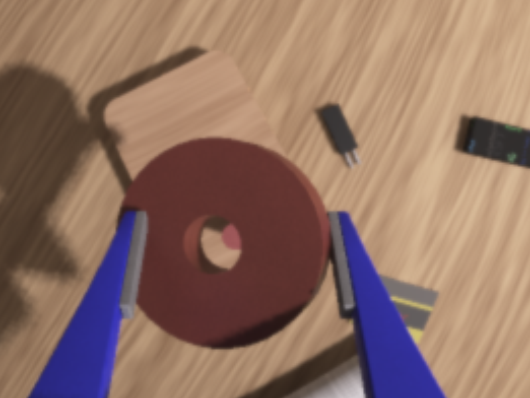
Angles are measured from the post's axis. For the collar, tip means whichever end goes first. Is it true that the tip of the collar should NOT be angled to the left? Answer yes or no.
no
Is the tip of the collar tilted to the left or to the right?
The tip is tilted to the right.
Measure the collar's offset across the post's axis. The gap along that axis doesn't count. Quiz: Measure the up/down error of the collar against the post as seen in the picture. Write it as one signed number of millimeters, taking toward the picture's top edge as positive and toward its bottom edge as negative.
+3.5 mm
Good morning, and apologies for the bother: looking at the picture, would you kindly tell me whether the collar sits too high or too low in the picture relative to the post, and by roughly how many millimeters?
Too high, by 3.5 mm
